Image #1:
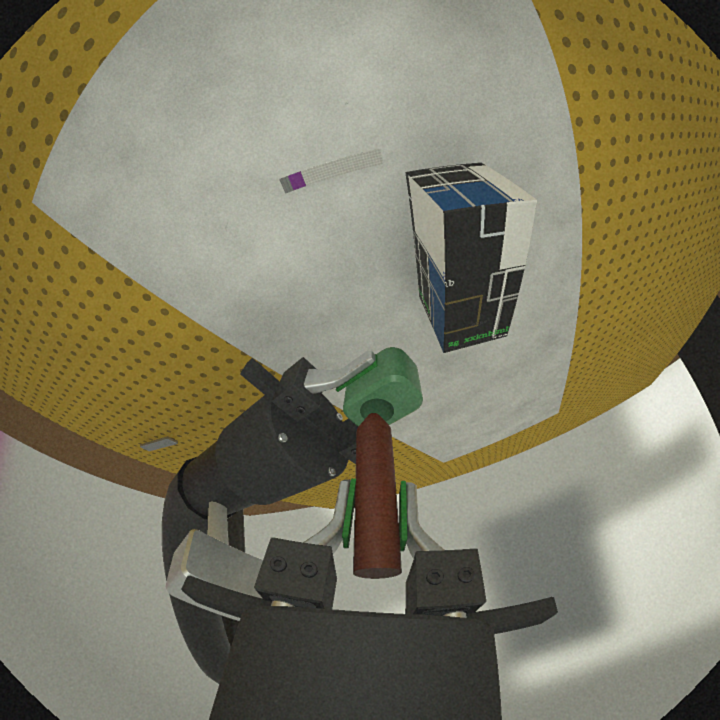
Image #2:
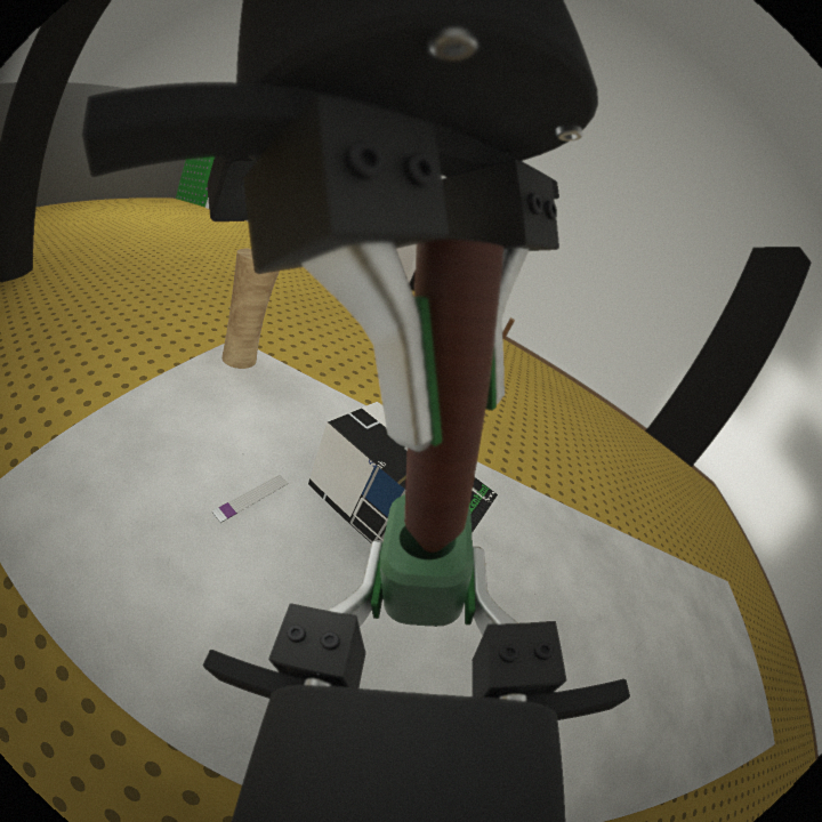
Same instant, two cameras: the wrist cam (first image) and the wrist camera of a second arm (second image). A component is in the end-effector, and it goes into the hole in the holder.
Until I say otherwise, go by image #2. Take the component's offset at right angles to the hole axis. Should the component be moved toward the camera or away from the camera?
away from the camera
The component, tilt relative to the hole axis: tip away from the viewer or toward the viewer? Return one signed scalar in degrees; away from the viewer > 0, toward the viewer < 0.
-1.7
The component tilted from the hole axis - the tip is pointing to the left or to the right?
left
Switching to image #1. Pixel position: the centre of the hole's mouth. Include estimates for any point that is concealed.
x=377, y=411
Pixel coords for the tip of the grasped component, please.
x=373, y=417
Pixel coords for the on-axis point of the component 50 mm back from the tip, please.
x=376, y=520
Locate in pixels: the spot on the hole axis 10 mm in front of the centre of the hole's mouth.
x=376, y=427
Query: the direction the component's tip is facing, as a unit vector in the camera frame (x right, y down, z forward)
[0.01, -0.56, 0.83]
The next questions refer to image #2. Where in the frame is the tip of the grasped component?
x=432, y=544
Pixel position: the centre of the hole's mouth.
x=427, y=537
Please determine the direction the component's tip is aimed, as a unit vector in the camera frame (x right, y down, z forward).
[-0.04, 0.90, 0.43]
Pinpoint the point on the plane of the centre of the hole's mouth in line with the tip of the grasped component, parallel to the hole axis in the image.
x=431, y=546
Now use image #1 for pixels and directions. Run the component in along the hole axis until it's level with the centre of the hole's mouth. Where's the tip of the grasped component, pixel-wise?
x=373, y=415
